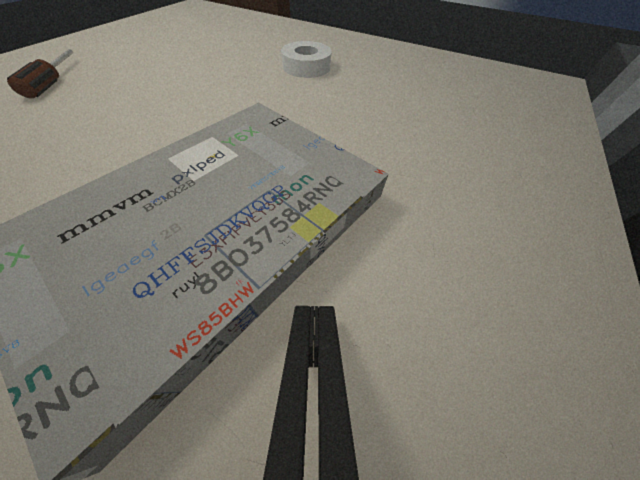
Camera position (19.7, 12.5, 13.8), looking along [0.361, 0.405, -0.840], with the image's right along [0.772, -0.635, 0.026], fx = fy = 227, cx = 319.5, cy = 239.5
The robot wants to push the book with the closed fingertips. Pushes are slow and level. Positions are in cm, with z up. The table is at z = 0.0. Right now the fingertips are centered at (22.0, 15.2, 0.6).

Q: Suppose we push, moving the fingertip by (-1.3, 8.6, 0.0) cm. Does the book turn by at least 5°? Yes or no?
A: No

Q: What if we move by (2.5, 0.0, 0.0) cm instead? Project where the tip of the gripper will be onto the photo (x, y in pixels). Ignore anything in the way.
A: (346, 288)
